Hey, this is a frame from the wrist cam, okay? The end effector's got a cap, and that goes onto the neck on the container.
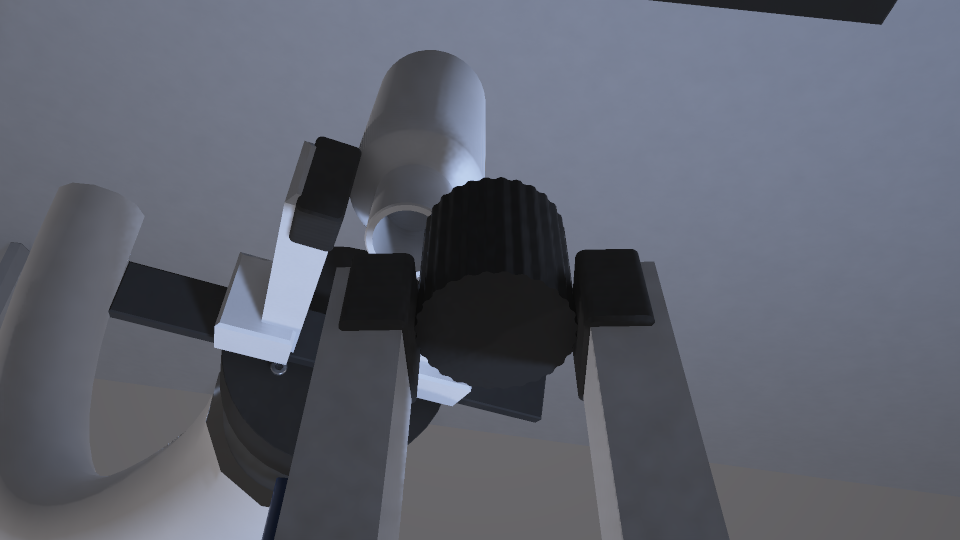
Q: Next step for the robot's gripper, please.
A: Tilt the cap's tail end 6 degrees closer to the camera, pivoting on its leading end. Move the cap 15 mm left and 9 mm farther from the camera. Then guide it straight on.
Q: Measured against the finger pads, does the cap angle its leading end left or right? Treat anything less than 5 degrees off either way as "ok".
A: ok
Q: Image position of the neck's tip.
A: [408, 242]
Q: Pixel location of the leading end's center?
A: [494, 236]
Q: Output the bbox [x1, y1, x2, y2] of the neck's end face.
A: [364, 203, 452, 278]
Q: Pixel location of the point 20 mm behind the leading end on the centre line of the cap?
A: [495, 318]
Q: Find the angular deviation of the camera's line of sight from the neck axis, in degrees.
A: 32 degrees
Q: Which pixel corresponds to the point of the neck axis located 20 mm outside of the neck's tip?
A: [397, 306]
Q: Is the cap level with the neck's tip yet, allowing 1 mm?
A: No
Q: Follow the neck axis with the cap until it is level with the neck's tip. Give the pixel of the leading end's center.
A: [493, 206]
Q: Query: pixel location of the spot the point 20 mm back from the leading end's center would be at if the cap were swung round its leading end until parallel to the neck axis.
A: [495, 307]
